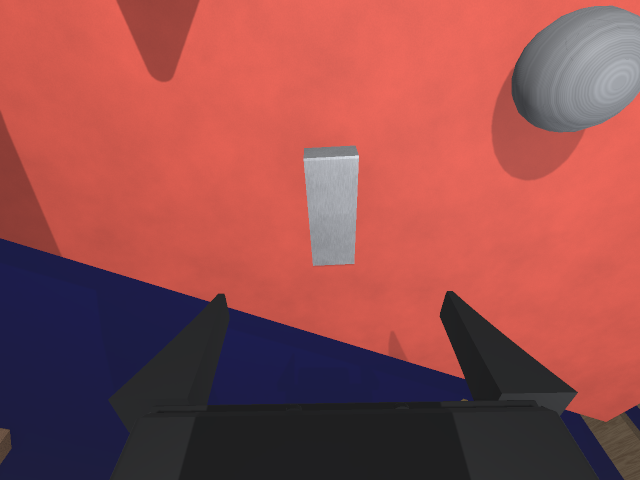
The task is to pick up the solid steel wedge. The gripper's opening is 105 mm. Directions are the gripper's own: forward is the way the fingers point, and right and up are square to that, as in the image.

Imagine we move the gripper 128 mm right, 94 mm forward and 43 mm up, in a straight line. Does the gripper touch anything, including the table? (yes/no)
no

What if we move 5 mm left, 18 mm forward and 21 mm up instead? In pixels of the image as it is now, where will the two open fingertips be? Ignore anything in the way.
(218, 248) and (429, 246)

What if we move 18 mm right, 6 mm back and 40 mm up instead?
(253, 244) and (511, 242)

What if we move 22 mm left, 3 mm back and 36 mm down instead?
(196, 357) and (390, 354)
